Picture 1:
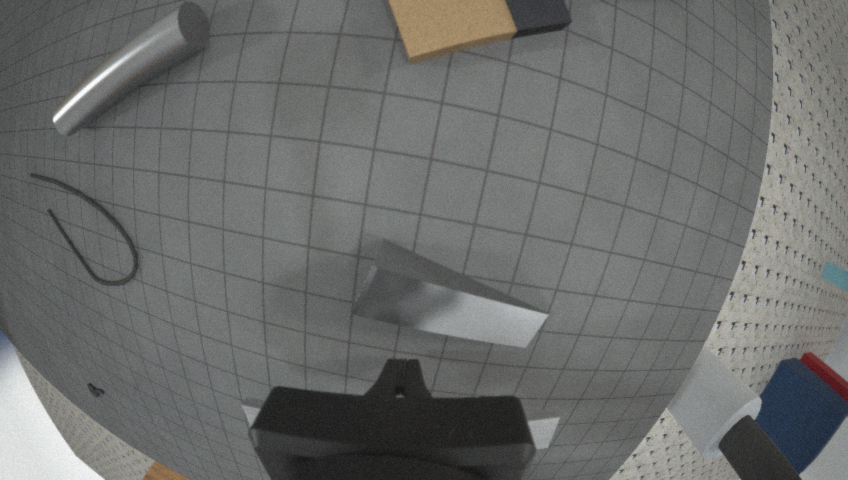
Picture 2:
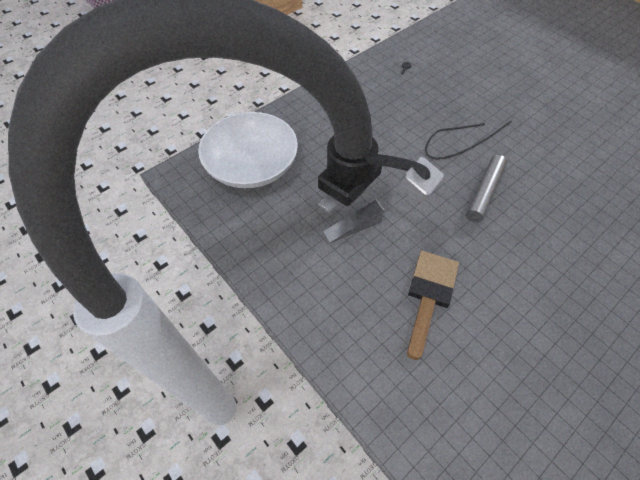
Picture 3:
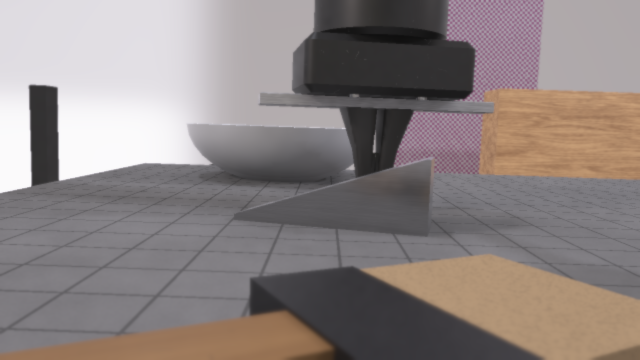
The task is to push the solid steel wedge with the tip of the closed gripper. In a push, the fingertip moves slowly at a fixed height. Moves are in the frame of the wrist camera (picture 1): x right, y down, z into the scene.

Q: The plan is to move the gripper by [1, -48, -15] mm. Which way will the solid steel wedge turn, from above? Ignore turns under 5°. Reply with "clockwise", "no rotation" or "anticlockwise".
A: clockwise

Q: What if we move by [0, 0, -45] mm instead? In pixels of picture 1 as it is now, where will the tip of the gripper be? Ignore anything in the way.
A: [396, 405]

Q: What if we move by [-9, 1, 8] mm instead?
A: [387, 357]
